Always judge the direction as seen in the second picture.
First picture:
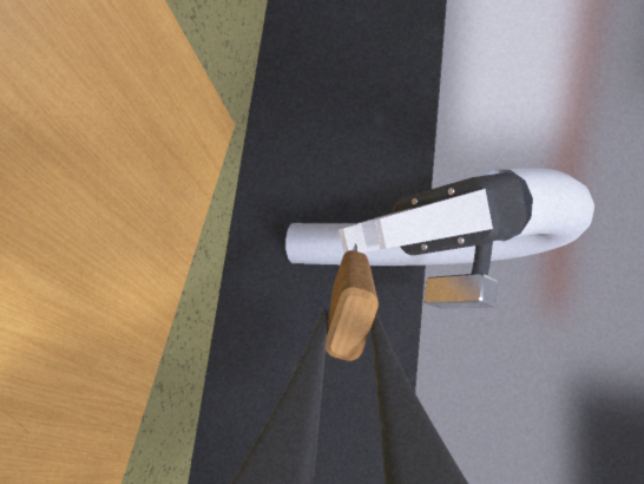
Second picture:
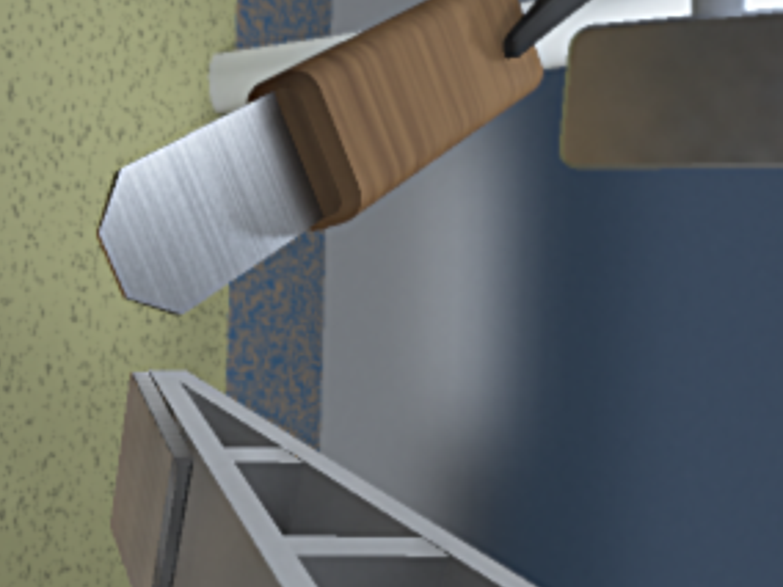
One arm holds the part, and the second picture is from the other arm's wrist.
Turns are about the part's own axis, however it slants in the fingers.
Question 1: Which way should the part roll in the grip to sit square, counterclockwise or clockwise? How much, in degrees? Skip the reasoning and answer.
clockwise, 18 degrees
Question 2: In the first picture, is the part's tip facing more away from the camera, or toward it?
away
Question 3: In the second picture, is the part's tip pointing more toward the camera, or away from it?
toward
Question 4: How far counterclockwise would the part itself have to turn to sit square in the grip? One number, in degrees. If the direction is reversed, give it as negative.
-18
